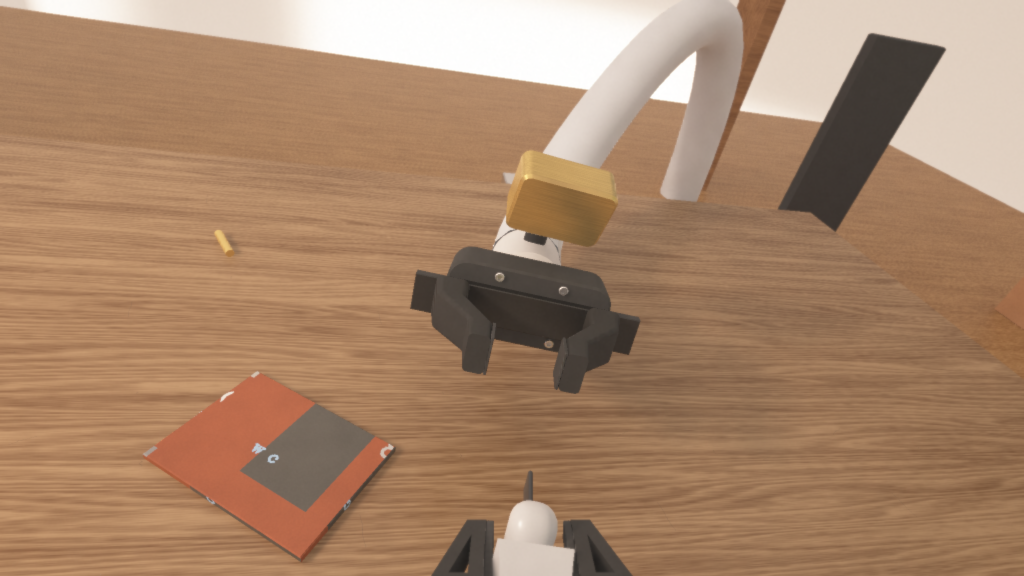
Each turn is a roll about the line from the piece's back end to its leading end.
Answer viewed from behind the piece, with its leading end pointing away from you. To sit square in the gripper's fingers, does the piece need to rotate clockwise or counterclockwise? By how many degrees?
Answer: 10° counterclockwise
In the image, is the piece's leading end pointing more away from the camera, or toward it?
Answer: away
